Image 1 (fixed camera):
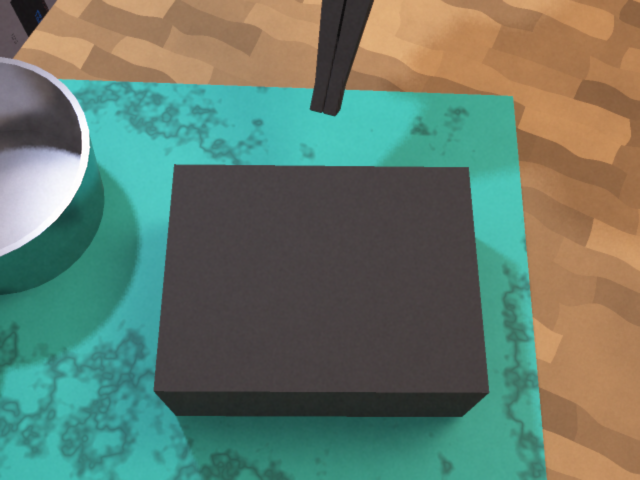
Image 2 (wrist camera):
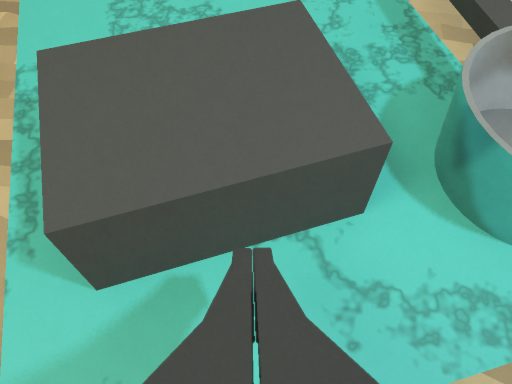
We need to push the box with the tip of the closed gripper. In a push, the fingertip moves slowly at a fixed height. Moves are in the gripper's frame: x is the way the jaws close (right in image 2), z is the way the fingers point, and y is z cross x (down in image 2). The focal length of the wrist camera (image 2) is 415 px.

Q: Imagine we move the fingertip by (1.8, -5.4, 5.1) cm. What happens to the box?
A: It slides, and turns counterclockwise by about 20° (seen from above).

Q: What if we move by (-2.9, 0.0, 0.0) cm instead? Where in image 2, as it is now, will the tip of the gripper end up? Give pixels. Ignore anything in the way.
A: (179, 270)

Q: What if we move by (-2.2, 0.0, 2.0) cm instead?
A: (203, 253)

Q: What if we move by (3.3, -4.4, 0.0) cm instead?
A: (336, 153)

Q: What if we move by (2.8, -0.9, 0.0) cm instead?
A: (324, 244)
